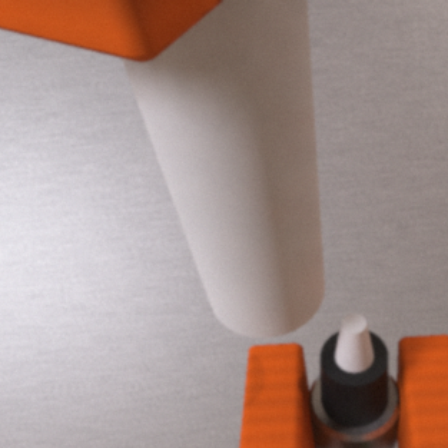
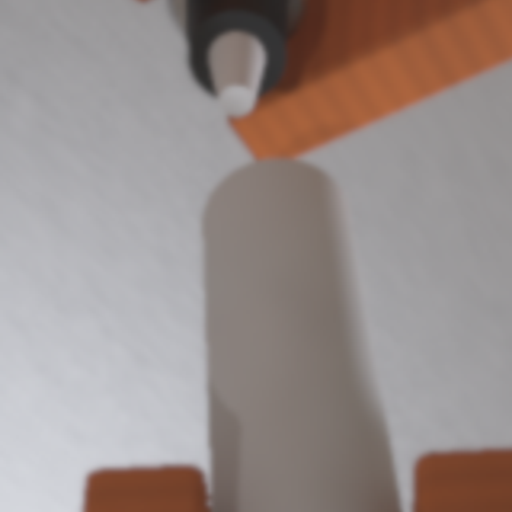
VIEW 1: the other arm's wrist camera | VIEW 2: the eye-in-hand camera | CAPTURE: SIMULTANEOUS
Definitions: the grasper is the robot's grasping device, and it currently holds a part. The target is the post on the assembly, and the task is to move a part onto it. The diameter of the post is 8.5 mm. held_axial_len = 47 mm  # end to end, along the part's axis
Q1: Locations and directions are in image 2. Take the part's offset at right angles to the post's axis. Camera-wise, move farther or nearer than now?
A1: Nearer
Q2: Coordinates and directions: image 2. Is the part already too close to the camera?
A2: No
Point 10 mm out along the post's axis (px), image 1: (353, 256)
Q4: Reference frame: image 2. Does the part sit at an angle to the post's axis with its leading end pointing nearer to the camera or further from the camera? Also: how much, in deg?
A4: Further, 1.9°
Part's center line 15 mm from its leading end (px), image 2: (288, 345)
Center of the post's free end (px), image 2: (236, 101)
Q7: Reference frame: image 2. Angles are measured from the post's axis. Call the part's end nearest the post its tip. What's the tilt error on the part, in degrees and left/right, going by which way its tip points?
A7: 2.3° left
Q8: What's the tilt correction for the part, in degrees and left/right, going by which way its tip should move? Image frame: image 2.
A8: 2.3° right
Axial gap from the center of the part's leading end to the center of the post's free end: 3.6 mm
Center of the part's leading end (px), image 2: (276, 221)
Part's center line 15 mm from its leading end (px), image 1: (243, 175)
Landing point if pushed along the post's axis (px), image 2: (275, 194)
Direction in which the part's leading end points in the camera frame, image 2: [-0.05, -0.71, 0.71]
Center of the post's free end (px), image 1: (354, 323)
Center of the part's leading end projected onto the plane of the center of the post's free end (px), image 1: (272, 312)
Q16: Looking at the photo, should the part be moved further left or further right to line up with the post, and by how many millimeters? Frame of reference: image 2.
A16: Further left, 2.9 mm
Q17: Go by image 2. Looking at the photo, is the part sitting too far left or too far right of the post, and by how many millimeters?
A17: Too far right, 2.9 mm
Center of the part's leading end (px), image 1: (267, 290)
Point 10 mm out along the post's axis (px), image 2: (236, 178)
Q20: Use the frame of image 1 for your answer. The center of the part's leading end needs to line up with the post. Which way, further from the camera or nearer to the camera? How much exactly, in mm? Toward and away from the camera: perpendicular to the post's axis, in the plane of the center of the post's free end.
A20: Nearer, 2.5 mm
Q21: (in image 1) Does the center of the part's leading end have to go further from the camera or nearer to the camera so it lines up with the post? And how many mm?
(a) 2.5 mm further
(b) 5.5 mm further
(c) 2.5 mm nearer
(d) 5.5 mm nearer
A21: c
